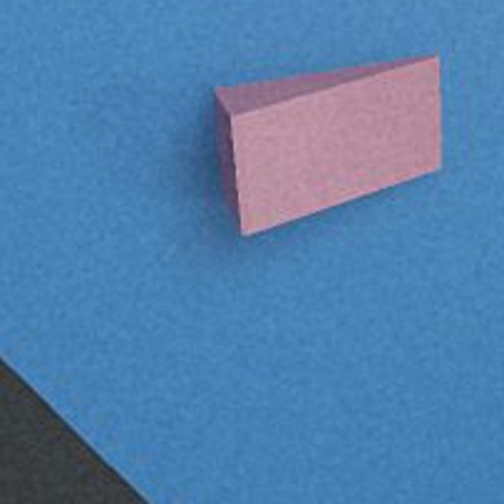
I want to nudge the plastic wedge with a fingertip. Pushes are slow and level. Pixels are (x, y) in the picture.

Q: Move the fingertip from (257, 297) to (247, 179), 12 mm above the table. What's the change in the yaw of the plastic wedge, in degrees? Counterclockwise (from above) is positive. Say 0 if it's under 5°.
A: -24
